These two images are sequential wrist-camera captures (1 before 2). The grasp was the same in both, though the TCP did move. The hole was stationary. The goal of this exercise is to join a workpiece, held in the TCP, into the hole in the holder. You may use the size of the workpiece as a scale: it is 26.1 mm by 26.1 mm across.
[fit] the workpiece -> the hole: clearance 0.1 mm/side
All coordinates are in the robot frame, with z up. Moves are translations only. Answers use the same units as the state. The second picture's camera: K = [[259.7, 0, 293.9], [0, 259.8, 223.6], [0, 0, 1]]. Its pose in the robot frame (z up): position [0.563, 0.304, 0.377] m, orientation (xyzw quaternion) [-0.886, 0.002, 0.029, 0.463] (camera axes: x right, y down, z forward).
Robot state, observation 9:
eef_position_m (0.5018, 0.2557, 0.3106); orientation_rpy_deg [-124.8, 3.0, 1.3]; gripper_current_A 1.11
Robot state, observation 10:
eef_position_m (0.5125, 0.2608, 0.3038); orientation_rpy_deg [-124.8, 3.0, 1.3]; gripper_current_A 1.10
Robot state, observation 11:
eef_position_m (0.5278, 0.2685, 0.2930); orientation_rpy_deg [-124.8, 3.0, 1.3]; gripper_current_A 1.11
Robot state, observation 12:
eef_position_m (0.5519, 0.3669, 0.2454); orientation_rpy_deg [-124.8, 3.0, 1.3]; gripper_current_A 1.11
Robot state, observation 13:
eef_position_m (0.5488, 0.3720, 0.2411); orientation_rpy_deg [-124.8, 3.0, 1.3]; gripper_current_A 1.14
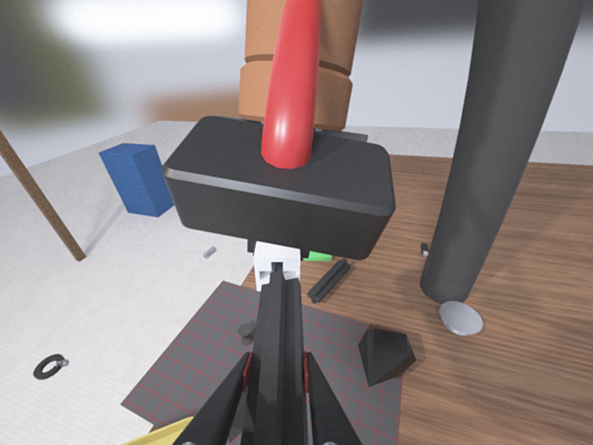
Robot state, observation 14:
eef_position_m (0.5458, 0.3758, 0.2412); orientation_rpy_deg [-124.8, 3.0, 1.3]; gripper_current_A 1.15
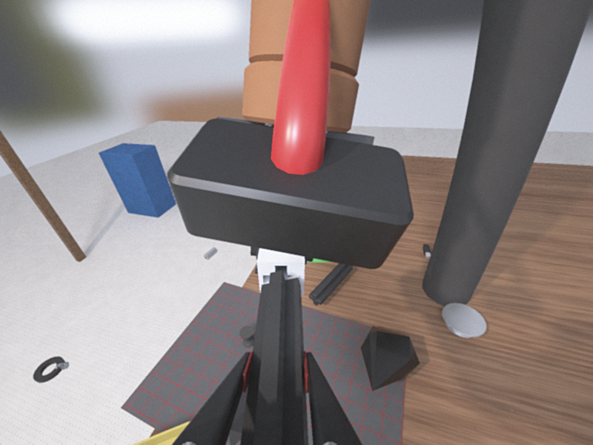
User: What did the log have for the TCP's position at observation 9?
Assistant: (0.5018, 0.2557, 0.3106)
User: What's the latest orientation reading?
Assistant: [-124.8, 3.0, 1.3]
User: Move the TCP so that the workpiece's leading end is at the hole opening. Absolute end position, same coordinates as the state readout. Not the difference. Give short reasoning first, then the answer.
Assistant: Now at (0.5458, 0.3758, 0.2412)
Move by (-0.0002, 0.0050, -0.0002)
x: 0.5458 - 0.0002 = 0.5456
y: 0.3758 + 0.0050 = 0.3808
z: 0.2412 - 0.0002 = 0.2410
Answer: (0.5456, 0.3808, 0.2410)
